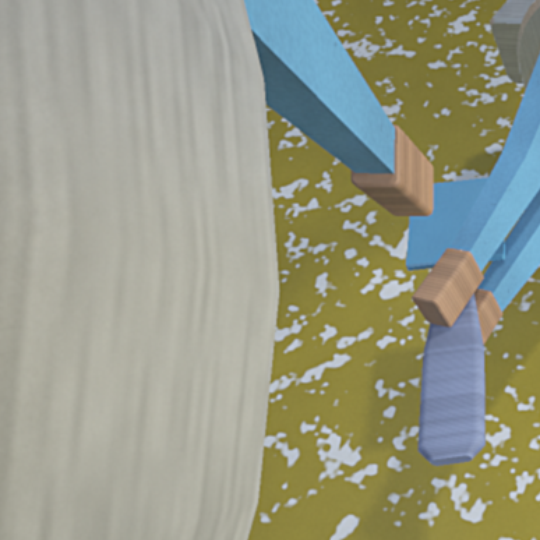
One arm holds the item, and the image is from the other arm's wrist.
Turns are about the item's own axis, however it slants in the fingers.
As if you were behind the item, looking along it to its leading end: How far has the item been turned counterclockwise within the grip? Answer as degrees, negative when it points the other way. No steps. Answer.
9
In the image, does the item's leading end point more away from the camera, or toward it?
Toward
